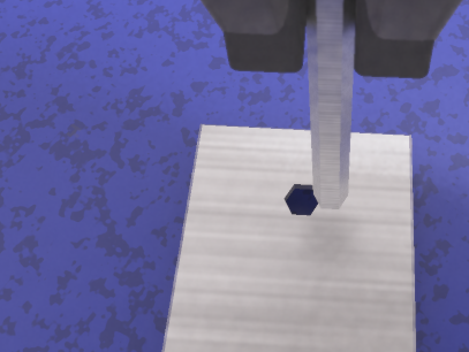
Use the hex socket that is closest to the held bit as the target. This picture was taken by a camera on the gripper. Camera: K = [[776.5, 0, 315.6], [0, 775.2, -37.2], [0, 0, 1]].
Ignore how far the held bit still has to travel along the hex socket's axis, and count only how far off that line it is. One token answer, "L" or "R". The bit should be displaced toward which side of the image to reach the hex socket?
L

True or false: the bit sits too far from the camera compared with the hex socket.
False

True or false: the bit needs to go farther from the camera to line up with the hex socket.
True
